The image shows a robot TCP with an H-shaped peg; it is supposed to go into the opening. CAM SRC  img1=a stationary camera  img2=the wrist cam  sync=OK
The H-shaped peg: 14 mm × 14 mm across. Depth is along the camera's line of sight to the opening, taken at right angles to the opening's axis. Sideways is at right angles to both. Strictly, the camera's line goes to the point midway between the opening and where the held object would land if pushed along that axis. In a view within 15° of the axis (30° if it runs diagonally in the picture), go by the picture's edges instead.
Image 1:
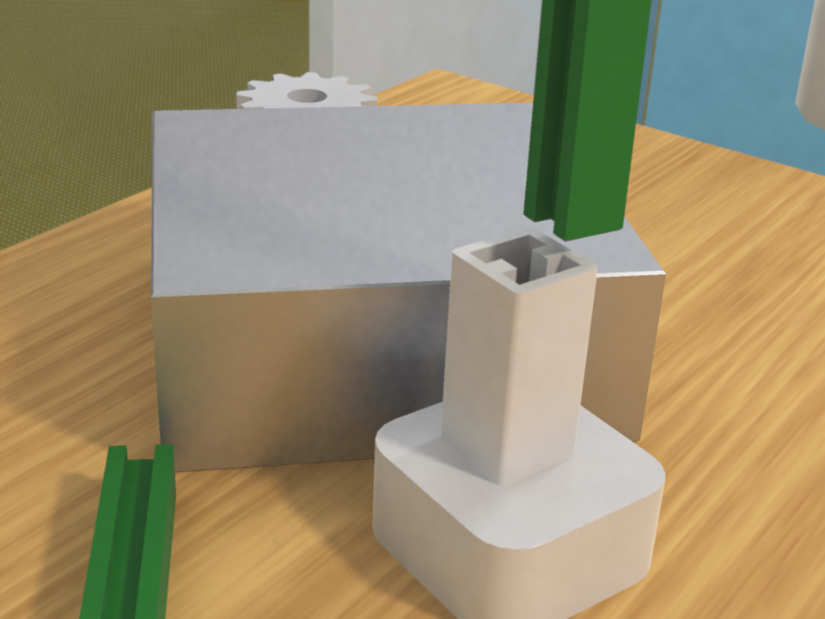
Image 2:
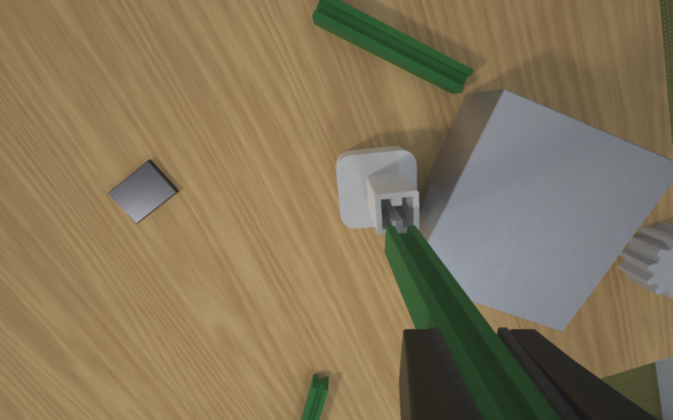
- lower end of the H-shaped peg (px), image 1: (572, 223)
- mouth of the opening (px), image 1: (524, 258)
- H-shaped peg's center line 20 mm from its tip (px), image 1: (582, 126)
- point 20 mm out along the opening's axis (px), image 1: (533, 163)
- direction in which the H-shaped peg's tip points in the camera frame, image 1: [-0.04, 0.89, 0.46]
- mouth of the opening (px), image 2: (397, 213)
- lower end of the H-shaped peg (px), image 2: (399, 238)
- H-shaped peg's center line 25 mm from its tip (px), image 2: (413, 264)
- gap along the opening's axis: 4.9 mm
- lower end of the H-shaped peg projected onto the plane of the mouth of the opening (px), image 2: (397, 234)
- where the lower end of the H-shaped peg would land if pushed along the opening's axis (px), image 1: (569, 246)
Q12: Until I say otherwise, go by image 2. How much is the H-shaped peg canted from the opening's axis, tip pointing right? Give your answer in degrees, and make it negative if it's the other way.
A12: -1
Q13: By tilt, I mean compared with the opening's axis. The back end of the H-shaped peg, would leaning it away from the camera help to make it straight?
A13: No
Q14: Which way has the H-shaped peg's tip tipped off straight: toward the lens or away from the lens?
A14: Toward the lens, by 2°.
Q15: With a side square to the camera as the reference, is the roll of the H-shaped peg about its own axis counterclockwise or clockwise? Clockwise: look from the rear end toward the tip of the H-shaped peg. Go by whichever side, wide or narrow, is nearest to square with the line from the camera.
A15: clockwise
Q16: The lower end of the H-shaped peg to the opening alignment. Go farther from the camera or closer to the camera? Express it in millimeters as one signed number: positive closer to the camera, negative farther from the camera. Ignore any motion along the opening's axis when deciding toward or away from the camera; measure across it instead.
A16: 10.2
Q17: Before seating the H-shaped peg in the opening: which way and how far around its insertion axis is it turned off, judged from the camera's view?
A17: clockwise 6°
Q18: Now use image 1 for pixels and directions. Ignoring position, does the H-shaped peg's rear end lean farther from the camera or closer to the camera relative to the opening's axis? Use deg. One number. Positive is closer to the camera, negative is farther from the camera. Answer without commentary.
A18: -2
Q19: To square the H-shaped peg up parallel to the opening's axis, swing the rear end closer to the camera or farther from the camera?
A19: closer
